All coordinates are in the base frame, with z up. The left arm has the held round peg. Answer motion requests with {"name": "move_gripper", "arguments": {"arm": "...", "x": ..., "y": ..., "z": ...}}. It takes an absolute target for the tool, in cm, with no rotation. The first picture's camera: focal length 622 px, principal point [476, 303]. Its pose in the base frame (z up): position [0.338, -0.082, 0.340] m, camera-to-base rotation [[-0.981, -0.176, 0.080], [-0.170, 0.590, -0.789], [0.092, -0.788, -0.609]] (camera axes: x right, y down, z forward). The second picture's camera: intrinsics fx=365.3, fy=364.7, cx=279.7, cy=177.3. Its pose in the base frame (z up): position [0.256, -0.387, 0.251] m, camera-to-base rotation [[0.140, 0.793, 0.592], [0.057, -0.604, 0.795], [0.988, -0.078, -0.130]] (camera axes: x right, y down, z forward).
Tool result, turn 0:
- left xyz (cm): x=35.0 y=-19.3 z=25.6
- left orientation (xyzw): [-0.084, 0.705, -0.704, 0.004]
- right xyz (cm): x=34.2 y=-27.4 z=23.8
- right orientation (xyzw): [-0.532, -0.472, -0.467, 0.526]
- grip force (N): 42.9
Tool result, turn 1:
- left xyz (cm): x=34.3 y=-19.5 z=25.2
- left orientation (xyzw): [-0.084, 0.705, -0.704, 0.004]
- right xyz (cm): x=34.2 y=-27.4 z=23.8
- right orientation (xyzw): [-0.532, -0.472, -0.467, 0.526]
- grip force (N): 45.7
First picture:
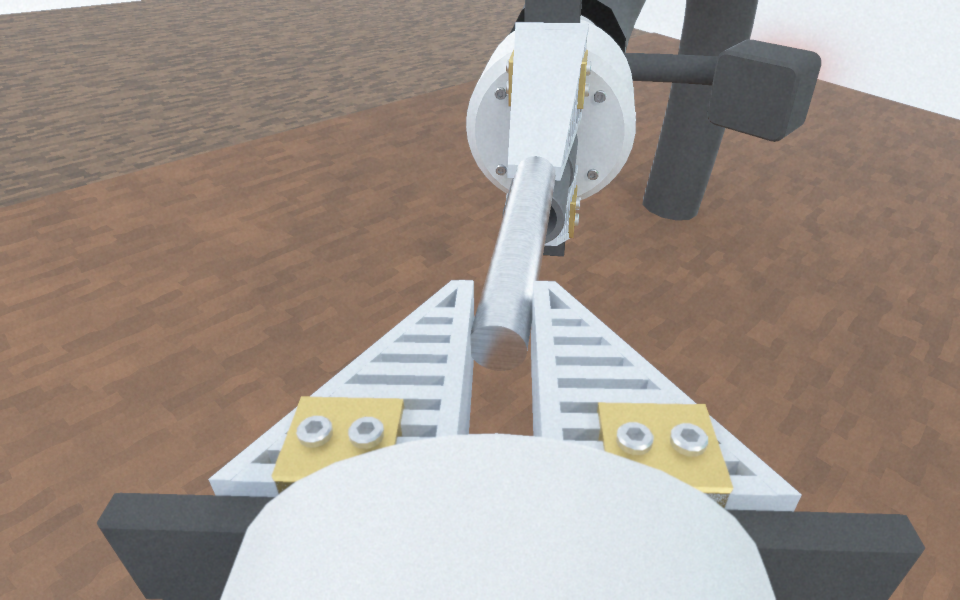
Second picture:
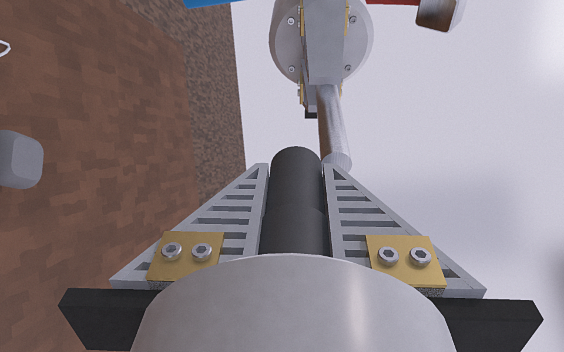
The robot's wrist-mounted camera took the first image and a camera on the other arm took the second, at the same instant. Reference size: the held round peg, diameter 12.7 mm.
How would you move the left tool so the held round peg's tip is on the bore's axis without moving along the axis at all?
{"name": "move_gripper", "arguments": {"arm": "left", "x": 34.1, "y": -19.5, "z": 23.6}}
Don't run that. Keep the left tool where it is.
{"name": "move_gripper", "arguments": {"arm": "left", "x": 34.3, "y": -19.5, "z": 25.2}}
